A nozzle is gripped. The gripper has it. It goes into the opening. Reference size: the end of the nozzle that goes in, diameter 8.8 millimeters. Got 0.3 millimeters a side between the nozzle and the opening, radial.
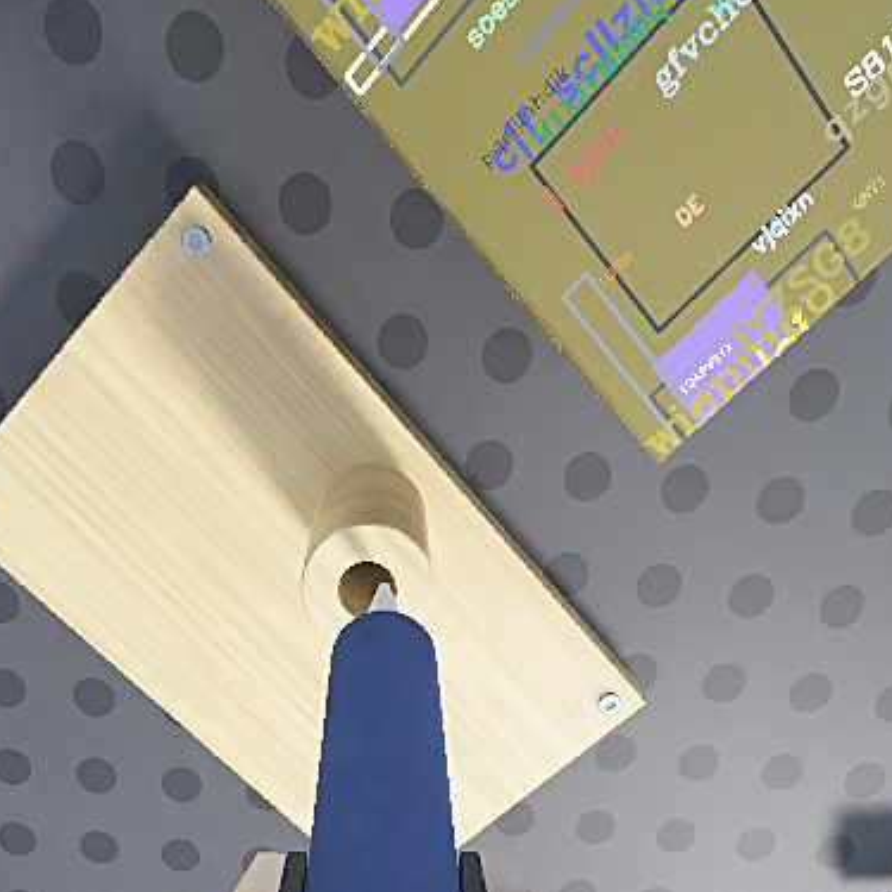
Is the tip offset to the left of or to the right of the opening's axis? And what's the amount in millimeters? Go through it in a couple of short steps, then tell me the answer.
Tip at [384, 588], opening at [367, 590]
Gap along the axis ≈ 2.3 mm
Pushed straight in, it lands at [384, 583]
Its miss has a component of 16.6 px right
Scale that way ≈ 6.35 px/mm
Offset = 16.6 / 6.35 = 2.6 mm
Answer: right, 2.6 mm

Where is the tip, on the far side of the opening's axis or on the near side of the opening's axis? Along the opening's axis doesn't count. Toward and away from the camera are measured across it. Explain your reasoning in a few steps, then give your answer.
Tip at [384, 588], opening at [367, 590]
Gap along the axis ≈ 2.3 mm
Pushed straight in, it lands at [384, 583]
Its miss has a component of 7.8 px to the near side
Scale that way ≈ 6.24 px/mm
Offset = 7.8 / 6.24 = 1.2 mm
Answer: near side

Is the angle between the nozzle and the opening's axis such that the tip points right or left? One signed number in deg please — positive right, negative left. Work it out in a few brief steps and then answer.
Tip at [384, 588]
50 mm back along its center line: [383, 728]
If it were straight, that would be at [383, 728]
The difference has a component of 0.0 px right
At about 8.52 px/mm, that's 0.0 / 8.52 = 0.0 mm
Its tail end leans asin(0.0 / 50) = 0° that way
Answer: 0
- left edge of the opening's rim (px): [337, 590]
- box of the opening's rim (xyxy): [337, 561, 396, 619]
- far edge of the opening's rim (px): [366, 619]
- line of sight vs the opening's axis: 19°
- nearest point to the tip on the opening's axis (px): [367, 595]
